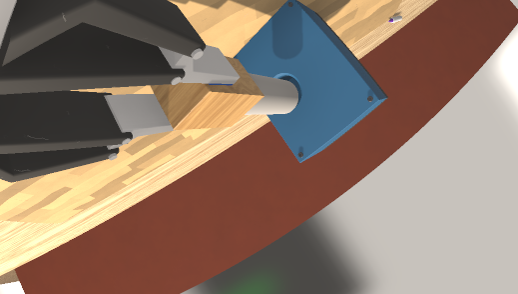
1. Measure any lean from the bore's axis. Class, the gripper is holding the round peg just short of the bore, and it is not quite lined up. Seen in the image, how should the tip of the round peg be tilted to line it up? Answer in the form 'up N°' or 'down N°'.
up 3°
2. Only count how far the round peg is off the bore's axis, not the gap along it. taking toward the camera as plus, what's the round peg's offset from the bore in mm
+3.2 mm
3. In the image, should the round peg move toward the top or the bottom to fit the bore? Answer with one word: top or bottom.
top
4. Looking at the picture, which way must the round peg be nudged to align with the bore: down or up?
Up
